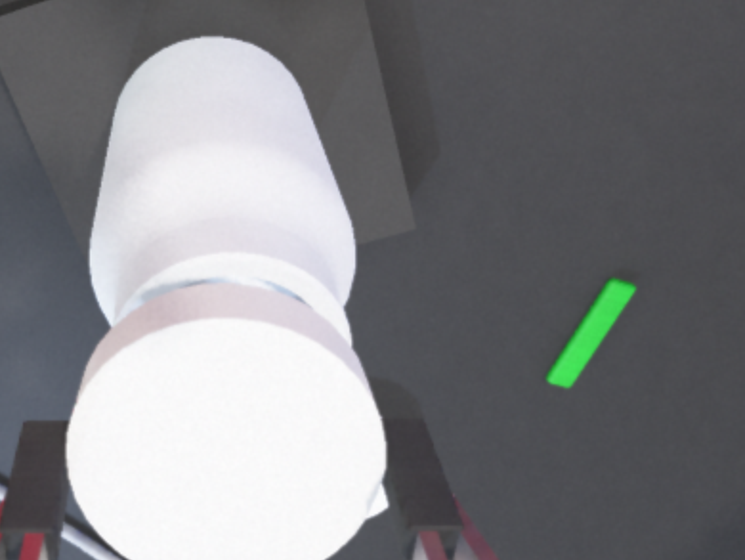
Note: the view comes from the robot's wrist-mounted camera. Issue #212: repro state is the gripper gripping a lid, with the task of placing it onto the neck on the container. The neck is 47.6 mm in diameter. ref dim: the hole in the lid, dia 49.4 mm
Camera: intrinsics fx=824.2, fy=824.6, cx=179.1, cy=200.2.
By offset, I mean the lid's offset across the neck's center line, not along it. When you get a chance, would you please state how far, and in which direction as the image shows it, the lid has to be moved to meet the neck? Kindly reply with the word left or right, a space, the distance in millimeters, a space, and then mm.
right 2.1 mm
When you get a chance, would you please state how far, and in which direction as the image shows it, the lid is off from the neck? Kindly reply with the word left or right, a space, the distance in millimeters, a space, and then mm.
left 2.1 mm
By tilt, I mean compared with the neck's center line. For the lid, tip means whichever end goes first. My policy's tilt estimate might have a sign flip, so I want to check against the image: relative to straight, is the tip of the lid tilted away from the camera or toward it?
The tip is tilted away from the camera.
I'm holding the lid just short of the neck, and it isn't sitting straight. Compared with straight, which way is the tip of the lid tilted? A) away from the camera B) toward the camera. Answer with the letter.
A
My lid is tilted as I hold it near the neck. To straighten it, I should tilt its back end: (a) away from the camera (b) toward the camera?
a
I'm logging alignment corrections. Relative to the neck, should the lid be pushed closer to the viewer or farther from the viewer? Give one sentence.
It should be pushed closer to the viewer.
